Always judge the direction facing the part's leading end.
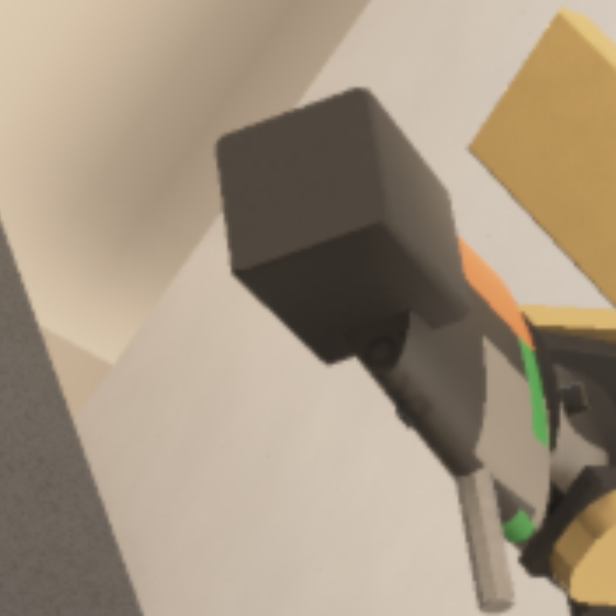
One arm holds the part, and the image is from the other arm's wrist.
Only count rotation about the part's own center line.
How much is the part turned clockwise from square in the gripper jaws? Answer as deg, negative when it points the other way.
25
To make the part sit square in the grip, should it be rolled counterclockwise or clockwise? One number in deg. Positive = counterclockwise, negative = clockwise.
25
